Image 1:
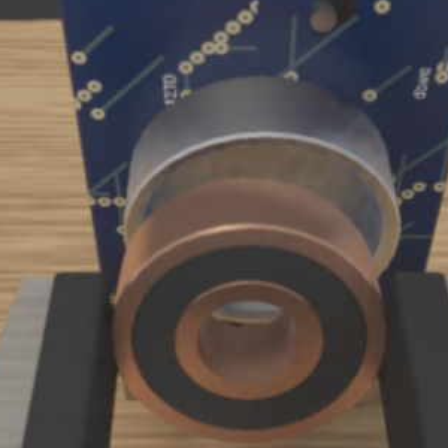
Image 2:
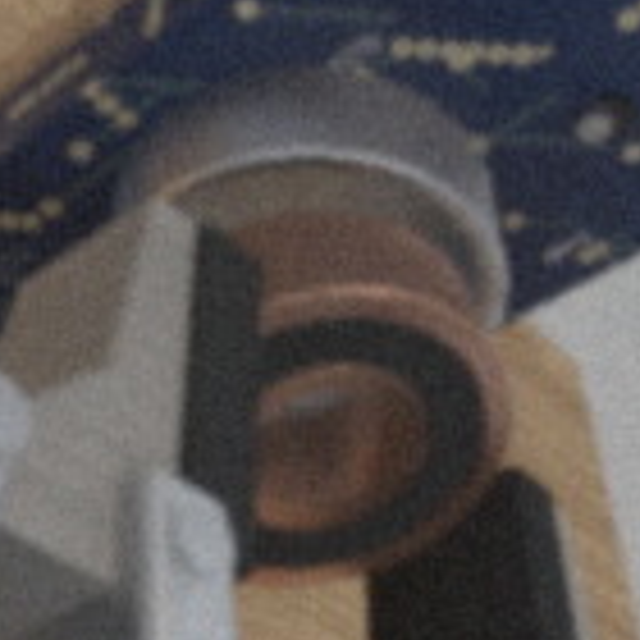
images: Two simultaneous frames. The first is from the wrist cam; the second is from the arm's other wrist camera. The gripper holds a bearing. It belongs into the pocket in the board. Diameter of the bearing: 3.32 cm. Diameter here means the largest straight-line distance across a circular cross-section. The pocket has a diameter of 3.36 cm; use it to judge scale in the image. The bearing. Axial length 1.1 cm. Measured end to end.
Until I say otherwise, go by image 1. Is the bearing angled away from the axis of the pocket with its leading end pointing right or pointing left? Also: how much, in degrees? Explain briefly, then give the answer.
Leading end at [247, 288]
10 mm back along its center line: [248, 337]
If it were straight, that would be at [248, 352]
The difference has a component of 0.7 px right
At about 8.24 px/mm, that's 0.7 / 8.24 = 0.1 mm
Its tail end leans asin(0.1 / 10) = 1° that way, so its leading end points left
Final answer: Left, 1°
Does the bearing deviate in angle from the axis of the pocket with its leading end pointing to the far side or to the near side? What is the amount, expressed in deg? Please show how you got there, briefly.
If it were straight, the bearing would be seen about 50° from end-on
It's seen about 36° from end-on
Its tail end leans 50 - 36 = 14° to the near side, so its leading end points to the far side
Final answer: Far side, 14°
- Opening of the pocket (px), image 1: [261, 240]
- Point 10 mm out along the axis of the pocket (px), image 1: [263, 296]
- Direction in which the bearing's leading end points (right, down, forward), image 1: [0.00, -0.48, 0.88]
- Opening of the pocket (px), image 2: [305, 304]
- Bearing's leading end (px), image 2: [296, 365]
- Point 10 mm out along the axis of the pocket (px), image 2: [307, 386]
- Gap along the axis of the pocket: 9.2 mm
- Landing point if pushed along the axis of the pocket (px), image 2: [295, 290]
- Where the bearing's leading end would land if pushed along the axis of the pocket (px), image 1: [246, 237]
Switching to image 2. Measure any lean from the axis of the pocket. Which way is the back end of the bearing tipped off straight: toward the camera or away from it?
The back end is tipped toward the camera.
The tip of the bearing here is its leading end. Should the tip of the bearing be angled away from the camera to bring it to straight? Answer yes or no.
no
